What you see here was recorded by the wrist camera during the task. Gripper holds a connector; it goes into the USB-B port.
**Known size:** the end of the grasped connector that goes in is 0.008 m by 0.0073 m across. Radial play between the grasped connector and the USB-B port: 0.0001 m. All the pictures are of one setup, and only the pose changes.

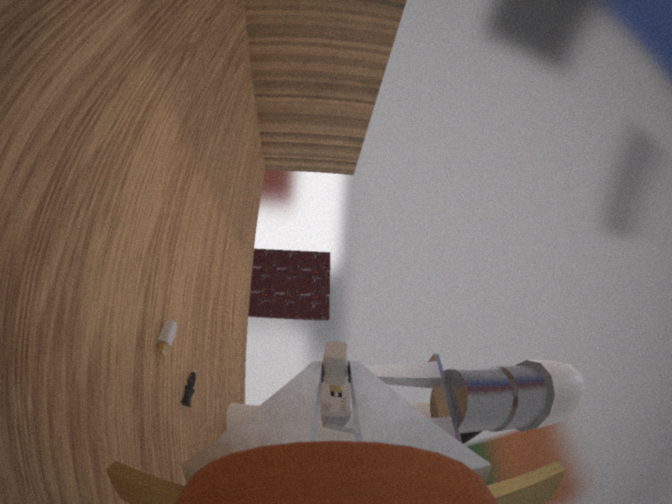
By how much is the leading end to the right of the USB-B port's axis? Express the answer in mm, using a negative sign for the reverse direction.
0
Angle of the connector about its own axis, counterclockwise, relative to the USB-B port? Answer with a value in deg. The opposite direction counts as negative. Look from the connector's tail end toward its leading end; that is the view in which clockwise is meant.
-6
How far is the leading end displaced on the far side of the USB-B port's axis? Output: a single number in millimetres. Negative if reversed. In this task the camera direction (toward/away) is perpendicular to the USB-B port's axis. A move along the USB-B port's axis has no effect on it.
-2
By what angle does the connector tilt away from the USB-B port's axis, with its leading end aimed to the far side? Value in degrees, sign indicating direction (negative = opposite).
-2
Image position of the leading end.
(336, 387)
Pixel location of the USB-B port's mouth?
(336, 391)
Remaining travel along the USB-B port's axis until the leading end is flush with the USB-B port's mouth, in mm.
10 mm

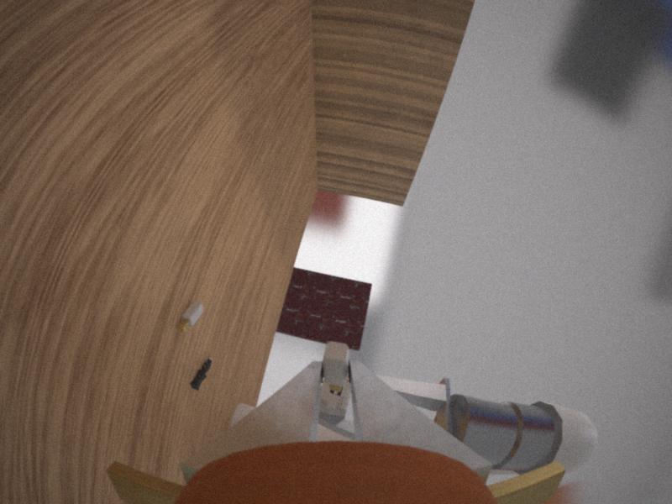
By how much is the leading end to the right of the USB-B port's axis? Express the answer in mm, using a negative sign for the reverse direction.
0
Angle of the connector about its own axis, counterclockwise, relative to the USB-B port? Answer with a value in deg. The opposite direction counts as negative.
+1
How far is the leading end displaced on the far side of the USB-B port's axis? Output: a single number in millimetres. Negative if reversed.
-3
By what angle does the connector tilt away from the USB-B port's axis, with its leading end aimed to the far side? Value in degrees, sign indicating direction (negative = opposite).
+6
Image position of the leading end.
(336, 386)
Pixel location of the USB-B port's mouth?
(336, 389)
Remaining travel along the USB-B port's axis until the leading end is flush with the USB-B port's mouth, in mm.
9 mm

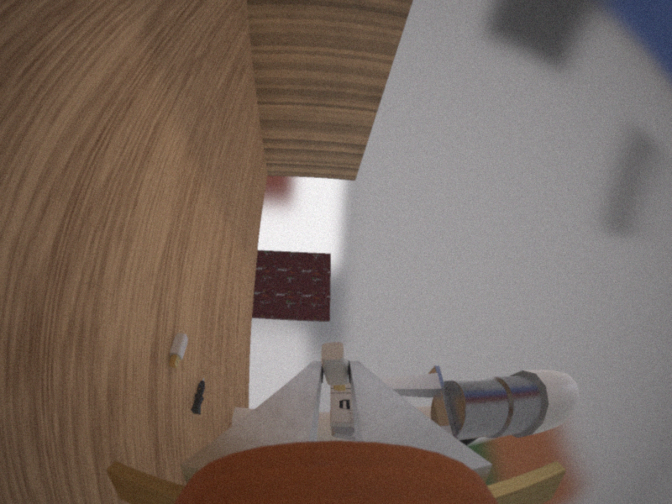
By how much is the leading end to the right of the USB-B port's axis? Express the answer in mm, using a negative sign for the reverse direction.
-4
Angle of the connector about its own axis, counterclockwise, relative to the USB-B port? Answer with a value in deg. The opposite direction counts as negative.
0
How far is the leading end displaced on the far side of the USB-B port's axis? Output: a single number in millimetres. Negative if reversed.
-1
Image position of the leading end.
(339, 385)
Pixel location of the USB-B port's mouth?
(344, 404)
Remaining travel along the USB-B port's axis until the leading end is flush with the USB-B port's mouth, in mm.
30 mm

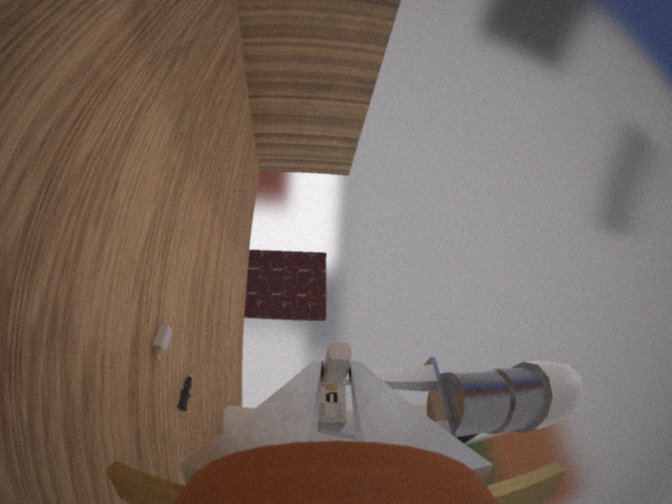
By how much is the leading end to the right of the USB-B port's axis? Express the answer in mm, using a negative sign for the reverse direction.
0
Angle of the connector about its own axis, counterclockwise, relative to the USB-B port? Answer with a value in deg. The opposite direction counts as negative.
-1
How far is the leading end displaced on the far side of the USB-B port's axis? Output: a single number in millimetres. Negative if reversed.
+3
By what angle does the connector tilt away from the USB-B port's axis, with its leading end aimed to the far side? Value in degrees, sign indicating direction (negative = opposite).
0
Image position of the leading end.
(330, 386)
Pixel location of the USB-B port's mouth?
(331, 397)
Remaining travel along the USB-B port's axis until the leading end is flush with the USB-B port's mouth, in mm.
11 mm

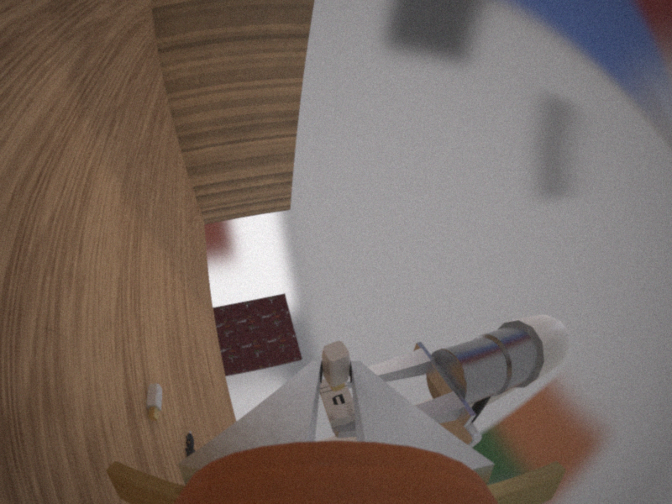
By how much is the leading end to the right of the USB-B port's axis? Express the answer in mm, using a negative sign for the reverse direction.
+1
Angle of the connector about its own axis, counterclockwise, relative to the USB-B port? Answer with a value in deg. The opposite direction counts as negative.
+10
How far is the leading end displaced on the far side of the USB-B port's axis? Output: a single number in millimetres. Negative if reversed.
+2
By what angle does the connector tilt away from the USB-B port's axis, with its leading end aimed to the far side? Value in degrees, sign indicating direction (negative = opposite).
+7
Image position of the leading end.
(335, 386)
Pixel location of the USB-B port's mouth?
(338, 399)
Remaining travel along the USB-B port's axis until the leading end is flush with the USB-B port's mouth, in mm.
14 mm

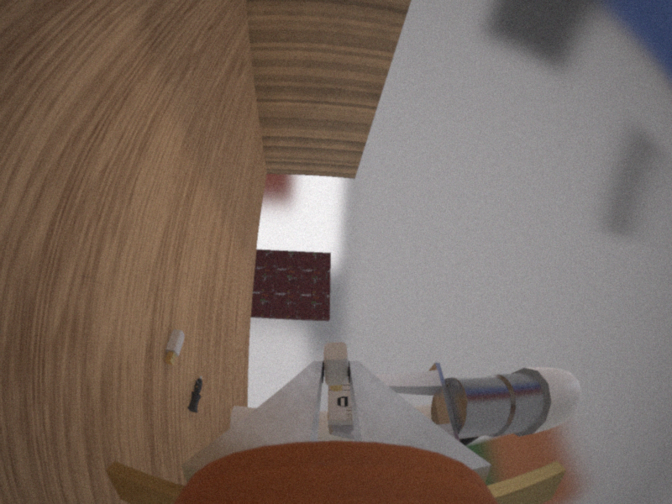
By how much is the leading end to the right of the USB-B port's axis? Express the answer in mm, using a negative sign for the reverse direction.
-5
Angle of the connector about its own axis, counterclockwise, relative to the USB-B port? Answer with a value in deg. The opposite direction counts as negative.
+4
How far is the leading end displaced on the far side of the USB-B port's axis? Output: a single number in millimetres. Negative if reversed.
0
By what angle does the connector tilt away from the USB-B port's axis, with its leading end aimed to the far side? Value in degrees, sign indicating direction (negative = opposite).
0
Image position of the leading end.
(335, 386)
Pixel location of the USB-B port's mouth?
(342, 401)
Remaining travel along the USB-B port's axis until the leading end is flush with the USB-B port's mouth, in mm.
23 mm

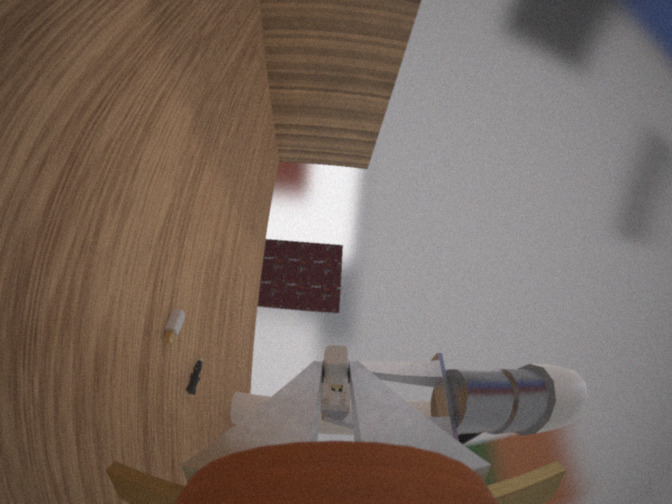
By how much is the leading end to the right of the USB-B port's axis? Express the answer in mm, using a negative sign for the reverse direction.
-1
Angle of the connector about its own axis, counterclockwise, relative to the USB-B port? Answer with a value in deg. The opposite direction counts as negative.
+3
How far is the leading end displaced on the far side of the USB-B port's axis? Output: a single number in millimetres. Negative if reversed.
-3
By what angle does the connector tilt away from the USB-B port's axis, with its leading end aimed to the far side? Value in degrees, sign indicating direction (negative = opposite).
+5
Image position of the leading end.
(335, 383)
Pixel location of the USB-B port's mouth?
(336, 386)
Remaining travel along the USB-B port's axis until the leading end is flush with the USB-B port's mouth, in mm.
10 mm

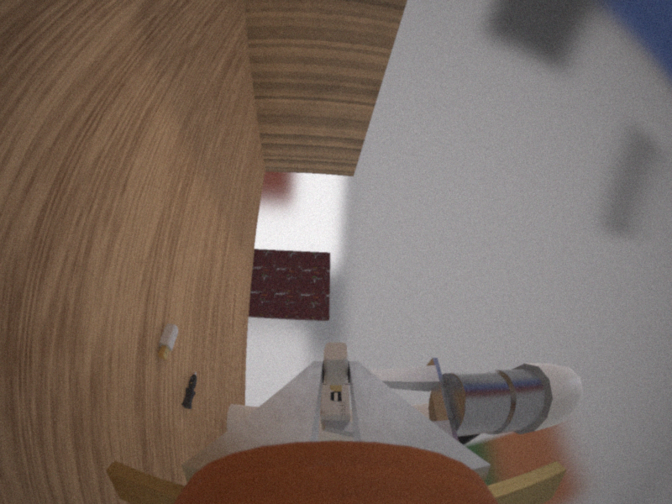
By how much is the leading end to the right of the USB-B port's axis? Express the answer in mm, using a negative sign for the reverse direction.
0
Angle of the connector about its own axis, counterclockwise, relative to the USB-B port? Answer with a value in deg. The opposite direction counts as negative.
0
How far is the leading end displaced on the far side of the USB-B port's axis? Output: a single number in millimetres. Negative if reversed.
0
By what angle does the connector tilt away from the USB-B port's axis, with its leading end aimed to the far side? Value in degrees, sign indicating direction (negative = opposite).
0
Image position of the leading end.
(336, 386)
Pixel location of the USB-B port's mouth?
(336, 396)
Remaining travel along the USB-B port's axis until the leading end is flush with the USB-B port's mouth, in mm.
15 mm
